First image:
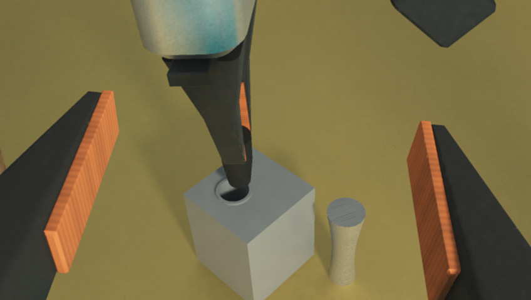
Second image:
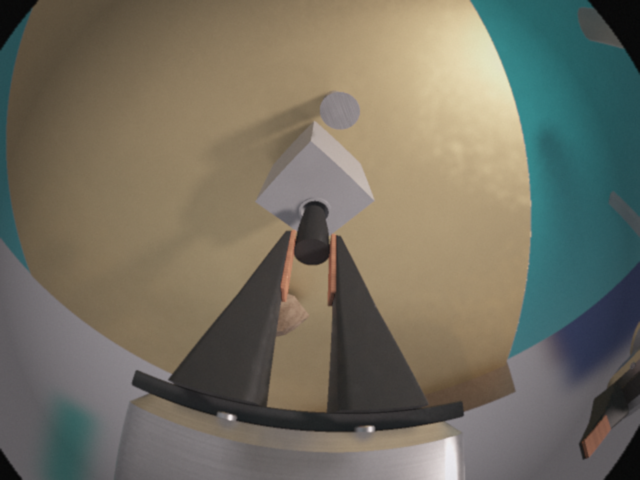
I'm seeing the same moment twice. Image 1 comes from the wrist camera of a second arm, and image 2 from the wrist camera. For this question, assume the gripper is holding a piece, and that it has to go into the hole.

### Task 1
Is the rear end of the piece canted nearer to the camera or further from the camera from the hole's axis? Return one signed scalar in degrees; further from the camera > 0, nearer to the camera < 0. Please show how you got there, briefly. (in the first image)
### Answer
Tip at x=239, y=179
10 mm back along its center line: x=238, y=166
If it were straight, that would be at x=238, y=166
The difference has a component of 0.0 px further from the camera
At about 1.35 px/mm, that's 0.0 / 1.35 = 0.0 mm
Its rear end leans asin(0.0 / 10) = 0° that way
So: 0
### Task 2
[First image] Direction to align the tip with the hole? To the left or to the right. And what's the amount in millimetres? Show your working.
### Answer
Tip at x=239, y=179, hole at x=233, y=190
Gap along the axis ≈ 7.6 mm
Pushed straight in, it lands at x=240, y=189
Its miss has a component of 6.7 px to the right
Scale that way ≈ 1.84 px/mm
Offset = 6.7 / 1.84 = 3.6 mm
So: Left, 3.6 mm
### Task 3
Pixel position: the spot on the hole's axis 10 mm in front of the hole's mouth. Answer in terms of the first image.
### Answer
x=232, y=177
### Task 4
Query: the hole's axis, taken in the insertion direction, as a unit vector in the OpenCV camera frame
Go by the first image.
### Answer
[0.05, 0.72, 0.69]
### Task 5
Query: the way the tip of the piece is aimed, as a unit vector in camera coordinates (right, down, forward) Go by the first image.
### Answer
[0.05, 0.72, 0.69]
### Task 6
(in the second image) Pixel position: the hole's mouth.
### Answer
x=315, y=212
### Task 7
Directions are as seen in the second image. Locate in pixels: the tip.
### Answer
x=313, y=214
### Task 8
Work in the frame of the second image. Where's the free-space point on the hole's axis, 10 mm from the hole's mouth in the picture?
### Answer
x=314, y=222
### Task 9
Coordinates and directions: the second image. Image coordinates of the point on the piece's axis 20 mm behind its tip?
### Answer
x=312, y=236
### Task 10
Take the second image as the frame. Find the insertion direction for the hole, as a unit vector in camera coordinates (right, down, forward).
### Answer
[0.03, -0.67, 0.74]
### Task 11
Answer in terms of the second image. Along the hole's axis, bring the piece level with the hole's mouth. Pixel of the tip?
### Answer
x=314, y=207
